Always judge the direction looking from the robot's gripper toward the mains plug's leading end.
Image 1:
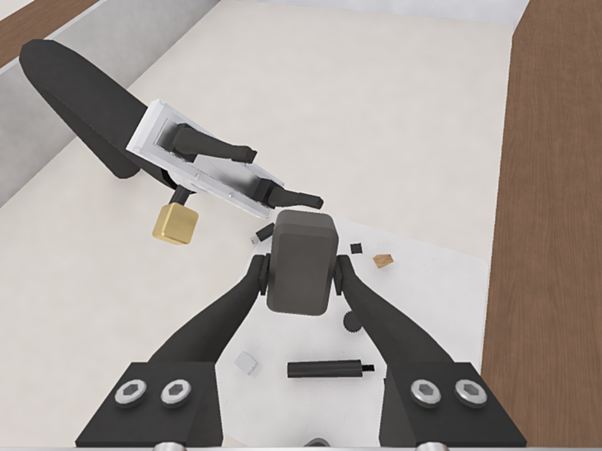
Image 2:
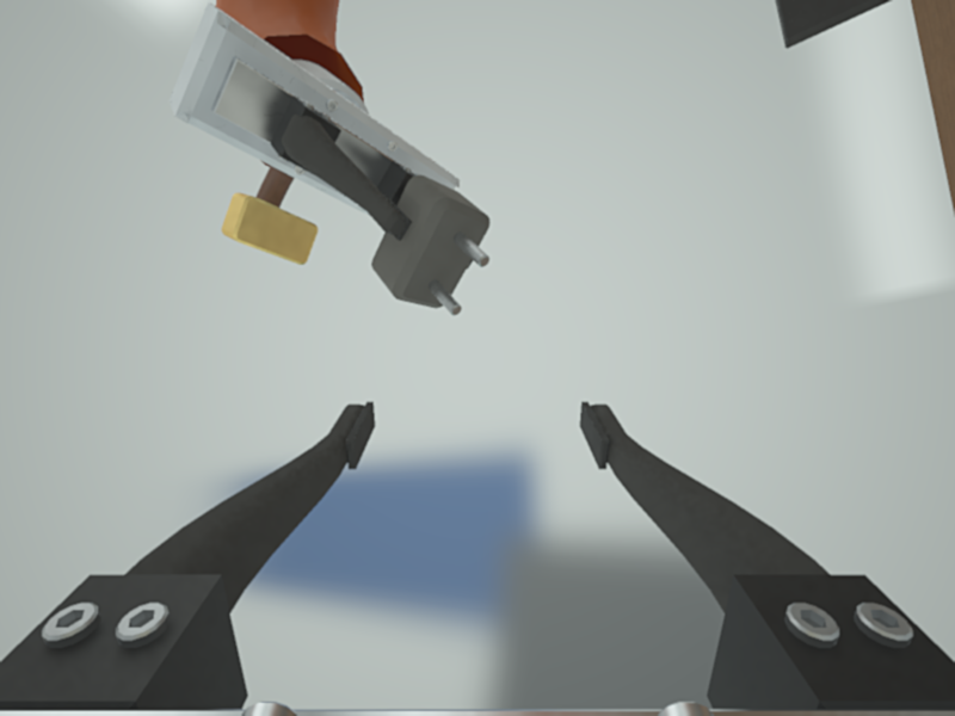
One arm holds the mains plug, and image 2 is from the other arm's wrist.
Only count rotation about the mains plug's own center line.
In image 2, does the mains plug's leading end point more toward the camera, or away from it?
toward
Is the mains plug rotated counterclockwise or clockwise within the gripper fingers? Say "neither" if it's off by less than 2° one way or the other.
clockwise
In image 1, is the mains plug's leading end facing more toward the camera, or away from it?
away
